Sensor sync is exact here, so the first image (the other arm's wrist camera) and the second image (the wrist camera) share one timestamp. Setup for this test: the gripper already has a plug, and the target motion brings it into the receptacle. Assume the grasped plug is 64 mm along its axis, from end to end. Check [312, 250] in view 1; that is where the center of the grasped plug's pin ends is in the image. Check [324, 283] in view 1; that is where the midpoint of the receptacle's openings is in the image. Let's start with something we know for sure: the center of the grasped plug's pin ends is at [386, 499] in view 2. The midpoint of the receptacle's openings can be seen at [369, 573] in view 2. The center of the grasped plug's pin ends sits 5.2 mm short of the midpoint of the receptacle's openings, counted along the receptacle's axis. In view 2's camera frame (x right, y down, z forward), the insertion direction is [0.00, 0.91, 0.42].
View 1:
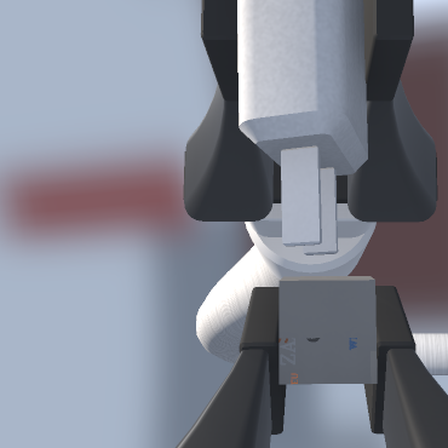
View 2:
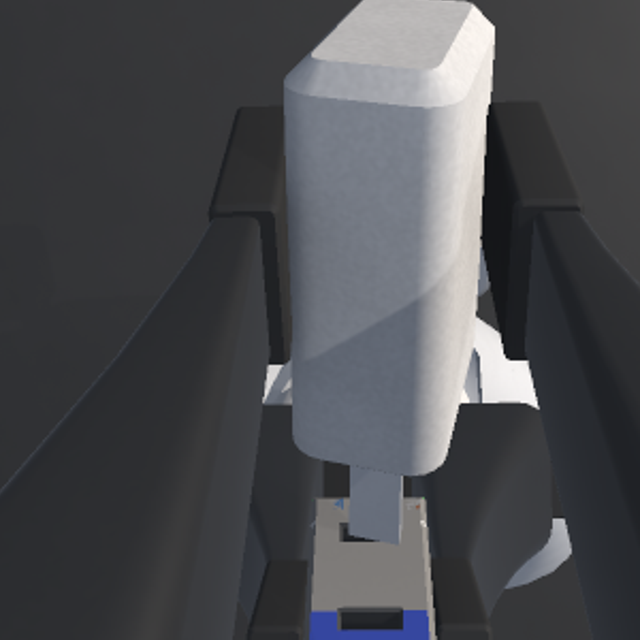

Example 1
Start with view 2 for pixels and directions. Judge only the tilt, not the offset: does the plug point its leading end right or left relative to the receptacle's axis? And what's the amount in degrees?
left, 1°
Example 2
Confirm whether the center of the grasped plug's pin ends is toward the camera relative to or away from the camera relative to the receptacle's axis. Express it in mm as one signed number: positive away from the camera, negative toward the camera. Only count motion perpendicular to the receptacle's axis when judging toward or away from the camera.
6.9
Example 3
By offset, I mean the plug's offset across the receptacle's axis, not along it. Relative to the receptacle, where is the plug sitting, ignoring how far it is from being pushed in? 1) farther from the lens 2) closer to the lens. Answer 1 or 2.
1
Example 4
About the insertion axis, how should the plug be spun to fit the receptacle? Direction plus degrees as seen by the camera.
CCW 15°
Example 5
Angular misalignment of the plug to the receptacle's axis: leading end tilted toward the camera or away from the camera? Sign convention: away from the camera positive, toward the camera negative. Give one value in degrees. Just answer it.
-2
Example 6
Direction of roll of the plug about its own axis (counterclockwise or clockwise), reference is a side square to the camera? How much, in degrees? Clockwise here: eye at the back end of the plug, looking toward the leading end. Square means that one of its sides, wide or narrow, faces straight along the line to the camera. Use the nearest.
clockwise, 12°
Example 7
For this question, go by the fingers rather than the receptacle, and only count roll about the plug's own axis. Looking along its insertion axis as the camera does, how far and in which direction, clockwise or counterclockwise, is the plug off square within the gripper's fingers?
It's 15° clockwise off square in the fingers.
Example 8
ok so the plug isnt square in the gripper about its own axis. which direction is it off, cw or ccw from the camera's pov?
cw
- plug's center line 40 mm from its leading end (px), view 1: [306, 28]
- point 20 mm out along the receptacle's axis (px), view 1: [323, 178]
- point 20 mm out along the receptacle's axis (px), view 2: [369, 452]
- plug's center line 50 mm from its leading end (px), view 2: [395, 151]
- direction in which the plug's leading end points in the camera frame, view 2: [-0.01, 0.92, 0.40]
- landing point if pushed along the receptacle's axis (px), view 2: [386, 528]
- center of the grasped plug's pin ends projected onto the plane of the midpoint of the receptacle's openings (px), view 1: [312, 279]
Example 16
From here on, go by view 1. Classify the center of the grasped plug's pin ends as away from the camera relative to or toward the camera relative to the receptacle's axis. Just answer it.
toward
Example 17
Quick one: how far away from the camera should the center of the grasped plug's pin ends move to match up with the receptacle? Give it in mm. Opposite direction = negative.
6.9
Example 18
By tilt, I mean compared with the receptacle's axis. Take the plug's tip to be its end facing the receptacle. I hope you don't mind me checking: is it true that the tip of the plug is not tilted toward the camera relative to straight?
Yes
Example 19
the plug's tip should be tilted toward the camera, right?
yes
